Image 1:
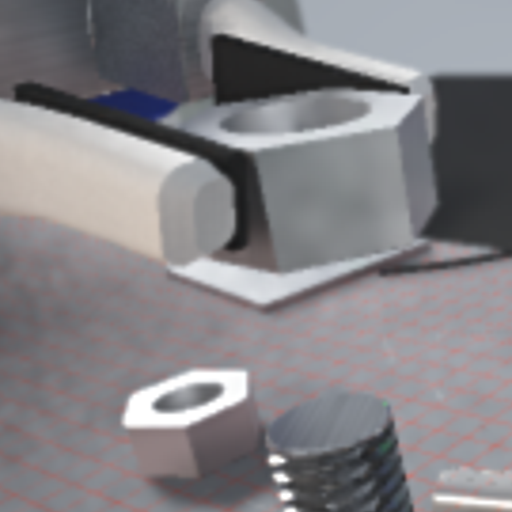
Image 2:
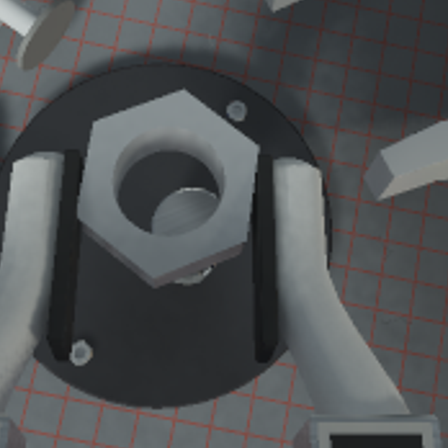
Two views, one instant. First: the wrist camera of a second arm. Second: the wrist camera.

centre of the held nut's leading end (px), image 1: (318, 230)
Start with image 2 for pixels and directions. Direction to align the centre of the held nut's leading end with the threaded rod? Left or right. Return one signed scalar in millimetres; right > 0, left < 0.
4.5
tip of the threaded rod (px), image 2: (192, 227)
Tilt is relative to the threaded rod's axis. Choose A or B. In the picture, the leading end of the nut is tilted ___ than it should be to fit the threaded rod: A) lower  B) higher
A
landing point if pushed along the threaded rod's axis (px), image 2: (168, 218)
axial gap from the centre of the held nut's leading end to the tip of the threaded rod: 23.2 mm
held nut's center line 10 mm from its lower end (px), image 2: (169, 185)
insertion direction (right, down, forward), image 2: [-0.08, 0.24, 0.97]
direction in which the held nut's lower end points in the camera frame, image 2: [-0.08, 0.29, 0.95]
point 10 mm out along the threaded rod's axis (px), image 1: (309, 346)
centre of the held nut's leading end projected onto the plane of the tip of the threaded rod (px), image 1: (360, 403)
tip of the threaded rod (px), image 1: (327, 419)
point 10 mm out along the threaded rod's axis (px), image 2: (193, 220)
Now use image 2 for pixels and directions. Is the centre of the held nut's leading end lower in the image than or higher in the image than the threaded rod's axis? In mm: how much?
higher, 1.6 mm
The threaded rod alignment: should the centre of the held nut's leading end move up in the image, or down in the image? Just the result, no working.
down
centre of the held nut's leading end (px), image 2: (169, 199)
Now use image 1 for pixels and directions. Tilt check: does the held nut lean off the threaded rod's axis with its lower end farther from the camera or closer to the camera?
farther
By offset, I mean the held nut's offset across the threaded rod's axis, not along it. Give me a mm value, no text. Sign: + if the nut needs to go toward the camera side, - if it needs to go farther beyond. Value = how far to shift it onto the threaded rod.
2.2
